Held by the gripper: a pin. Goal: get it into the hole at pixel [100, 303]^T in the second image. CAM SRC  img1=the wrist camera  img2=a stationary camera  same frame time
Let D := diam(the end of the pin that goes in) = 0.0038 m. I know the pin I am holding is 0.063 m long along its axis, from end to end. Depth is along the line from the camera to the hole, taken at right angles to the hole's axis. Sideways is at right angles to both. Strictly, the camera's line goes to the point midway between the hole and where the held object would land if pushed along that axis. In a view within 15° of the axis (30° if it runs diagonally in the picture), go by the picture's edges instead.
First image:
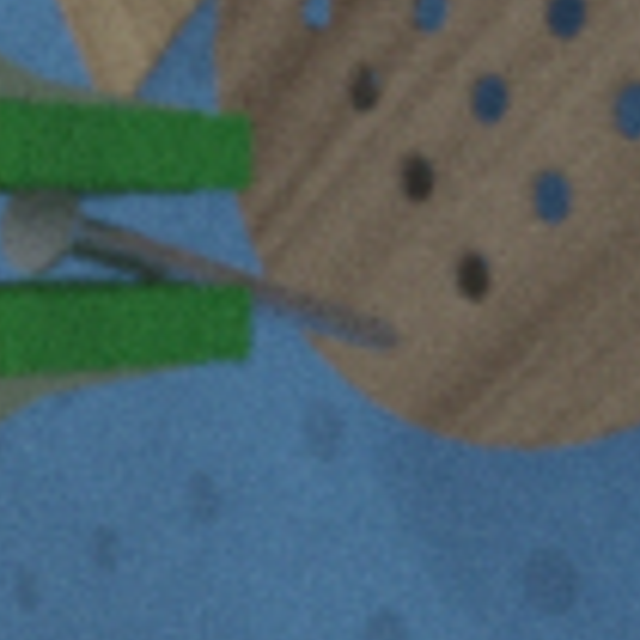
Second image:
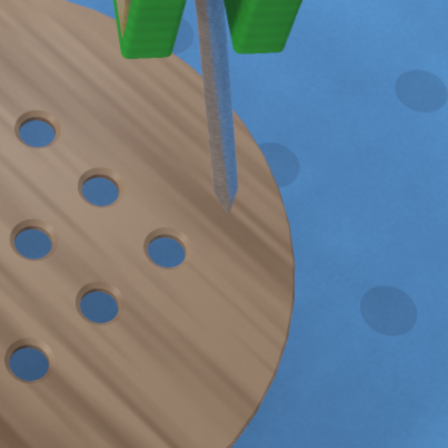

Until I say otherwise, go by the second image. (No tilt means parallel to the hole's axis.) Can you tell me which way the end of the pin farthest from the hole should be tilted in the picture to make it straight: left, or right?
Right

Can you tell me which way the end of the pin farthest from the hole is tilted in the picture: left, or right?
Left

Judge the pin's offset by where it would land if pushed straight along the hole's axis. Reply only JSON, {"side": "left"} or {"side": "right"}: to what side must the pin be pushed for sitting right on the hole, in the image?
{"side": "left"}

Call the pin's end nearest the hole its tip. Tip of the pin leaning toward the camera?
Yes

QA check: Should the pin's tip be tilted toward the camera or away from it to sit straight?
The tip should be tilted 8° away from the camera.

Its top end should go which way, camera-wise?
Toward the camera.

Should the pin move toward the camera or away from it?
toward

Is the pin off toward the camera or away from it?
away

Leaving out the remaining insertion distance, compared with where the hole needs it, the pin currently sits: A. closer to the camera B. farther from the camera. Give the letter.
B
